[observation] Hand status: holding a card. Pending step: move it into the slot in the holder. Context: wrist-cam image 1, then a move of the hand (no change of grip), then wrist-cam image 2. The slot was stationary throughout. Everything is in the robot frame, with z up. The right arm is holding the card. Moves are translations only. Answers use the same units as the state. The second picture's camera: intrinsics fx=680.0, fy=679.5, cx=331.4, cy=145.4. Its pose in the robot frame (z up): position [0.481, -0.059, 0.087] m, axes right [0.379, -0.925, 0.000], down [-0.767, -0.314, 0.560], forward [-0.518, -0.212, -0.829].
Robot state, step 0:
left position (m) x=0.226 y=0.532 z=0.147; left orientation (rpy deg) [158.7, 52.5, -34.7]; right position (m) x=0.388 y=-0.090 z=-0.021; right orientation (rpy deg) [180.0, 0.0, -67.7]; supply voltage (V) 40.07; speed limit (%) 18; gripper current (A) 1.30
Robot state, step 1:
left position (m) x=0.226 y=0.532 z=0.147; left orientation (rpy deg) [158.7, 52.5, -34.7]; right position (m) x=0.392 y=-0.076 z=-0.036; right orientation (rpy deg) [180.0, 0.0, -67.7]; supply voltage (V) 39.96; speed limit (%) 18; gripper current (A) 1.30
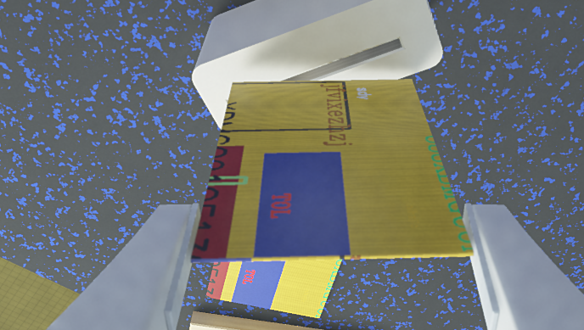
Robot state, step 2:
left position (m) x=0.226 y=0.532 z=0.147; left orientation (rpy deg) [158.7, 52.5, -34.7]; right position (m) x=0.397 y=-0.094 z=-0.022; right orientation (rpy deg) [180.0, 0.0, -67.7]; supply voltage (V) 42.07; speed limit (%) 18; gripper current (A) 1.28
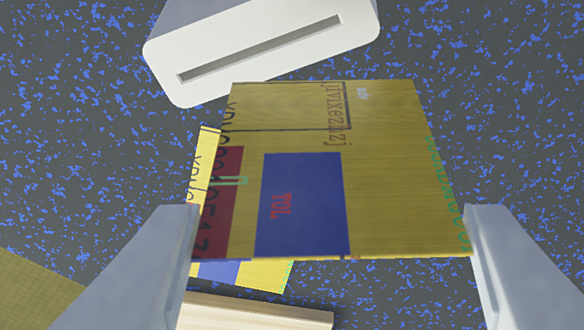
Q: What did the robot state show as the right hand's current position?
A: x=0.397 y=-0.094 z=-0.022

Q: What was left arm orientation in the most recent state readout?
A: [158.7, 52.5, -34.7]
